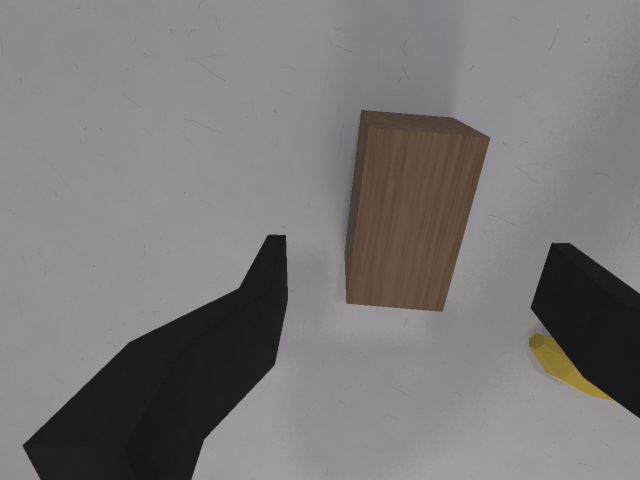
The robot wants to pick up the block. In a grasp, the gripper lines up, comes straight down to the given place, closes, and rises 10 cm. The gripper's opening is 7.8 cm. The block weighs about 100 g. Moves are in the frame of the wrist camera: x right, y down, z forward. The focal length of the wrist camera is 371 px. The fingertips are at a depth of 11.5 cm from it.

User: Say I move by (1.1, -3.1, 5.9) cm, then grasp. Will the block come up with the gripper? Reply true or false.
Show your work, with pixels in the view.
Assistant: Open fingertips: (322, 194) and (489, 198)
Their height above the table: 2.1 cm
Way in: clear.
The fingers overlap it by 2.7 cm from their tips.
Width at the pads: 4.4 cm
Once gripped, the pads press on it head-on.
Weight: about 100 g
Center of mass: (401, 208), 0.5 cm horizontally from the middle of where it's gripped
The pads can hold that.
Answer: true
